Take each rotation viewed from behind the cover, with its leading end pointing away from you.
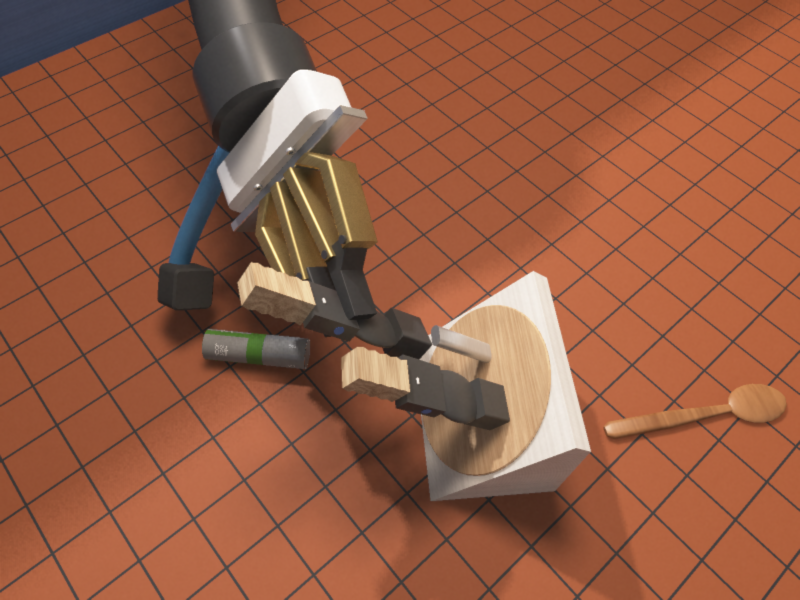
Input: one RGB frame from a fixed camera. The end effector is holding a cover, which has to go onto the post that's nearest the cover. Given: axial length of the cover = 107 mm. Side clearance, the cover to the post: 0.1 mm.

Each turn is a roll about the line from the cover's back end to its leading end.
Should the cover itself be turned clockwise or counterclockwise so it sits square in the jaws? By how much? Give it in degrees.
19 deg clockwise

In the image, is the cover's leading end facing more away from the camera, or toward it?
Away

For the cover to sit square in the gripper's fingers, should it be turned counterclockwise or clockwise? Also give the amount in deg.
19 deg clockwise
